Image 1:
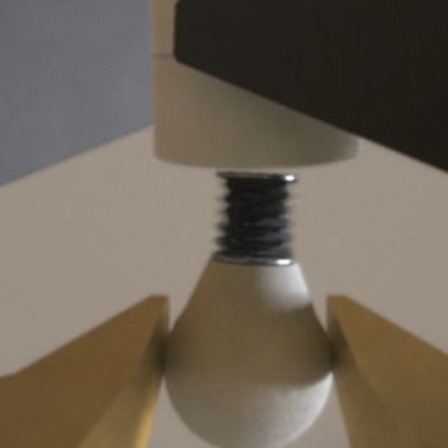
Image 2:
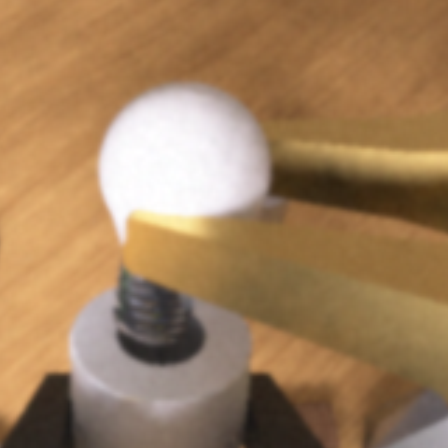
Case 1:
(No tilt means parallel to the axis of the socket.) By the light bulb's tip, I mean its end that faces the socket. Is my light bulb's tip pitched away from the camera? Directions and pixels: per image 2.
No.
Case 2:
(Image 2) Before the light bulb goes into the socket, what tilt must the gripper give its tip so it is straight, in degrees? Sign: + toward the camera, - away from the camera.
-1.9°
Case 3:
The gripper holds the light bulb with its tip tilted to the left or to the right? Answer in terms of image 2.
The tip is tilted to the left.
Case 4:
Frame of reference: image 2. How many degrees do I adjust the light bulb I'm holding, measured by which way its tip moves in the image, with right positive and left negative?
9.1°
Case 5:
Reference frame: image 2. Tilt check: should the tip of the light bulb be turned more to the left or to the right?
right
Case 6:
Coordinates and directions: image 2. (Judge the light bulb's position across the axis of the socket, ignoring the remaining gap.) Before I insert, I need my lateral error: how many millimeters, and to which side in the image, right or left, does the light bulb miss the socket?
1.7 mm, left
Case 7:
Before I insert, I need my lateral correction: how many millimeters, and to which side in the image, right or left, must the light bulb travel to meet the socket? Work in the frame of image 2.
1.7 mm, right
